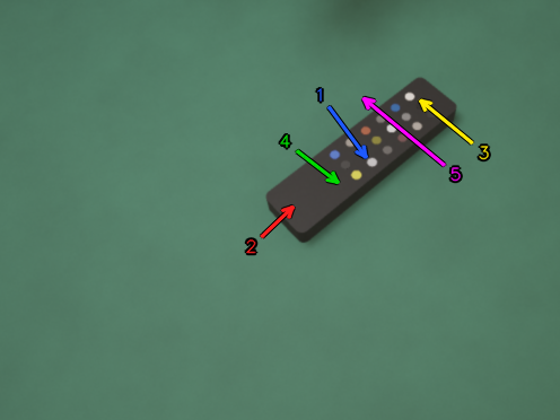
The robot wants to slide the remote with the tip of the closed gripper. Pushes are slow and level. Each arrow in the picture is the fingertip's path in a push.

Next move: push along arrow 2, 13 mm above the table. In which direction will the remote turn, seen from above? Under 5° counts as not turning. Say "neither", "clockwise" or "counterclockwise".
neither
